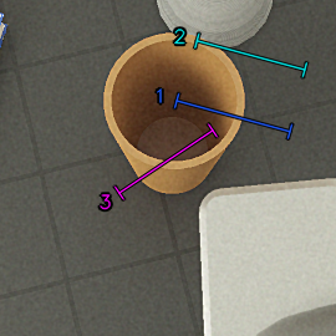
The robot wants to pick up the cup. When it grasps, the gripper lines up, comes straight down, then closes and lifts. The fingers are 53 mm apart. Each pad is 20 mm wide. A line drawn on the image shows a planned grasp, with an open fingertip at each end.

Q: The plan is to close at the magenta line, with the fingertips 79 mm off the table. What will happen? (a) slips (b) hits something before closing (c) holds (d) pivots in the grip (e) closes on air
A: b
